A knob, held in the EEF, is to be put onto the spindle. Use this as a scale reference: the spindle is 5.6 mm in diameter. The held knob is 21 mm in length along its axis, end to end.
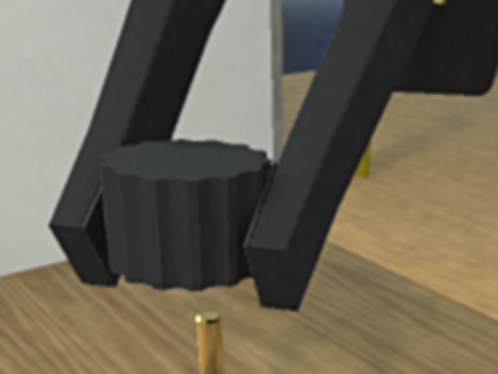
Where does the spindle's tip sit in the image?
[208, 315]
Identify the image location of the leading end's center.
[190, 260]
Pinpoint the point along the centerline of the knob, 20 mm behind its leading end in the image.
[186, 164]
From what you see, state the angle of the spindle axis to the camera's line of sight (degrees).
64.8°
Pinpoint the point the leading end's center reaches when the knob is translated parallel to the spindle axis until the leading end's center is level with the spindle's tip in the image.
[194, 318]
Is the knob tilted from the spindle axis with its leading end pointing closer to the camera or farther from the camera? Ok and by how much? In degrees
Closer, 1.3°
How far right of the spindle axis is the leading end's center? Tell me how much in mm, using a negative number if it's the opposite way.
-3.2
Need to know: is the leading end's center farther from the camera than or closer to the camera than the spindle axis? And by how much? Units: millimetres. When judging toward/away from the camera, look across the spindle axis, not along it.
Closer, 0.8 mm
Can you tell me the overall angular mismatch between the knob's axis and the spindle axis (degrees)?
1.6°
